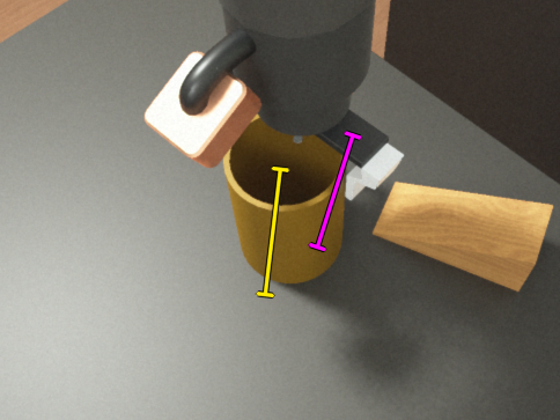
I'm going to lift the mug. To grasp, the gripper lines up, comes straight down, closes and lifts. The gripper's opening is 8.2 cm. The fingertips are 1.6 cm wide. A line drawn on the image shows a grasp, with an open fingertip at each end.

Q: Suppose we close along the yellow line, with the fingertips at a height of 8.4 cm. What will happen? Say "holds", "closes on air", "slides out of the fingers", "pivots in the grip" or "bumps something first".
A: holds
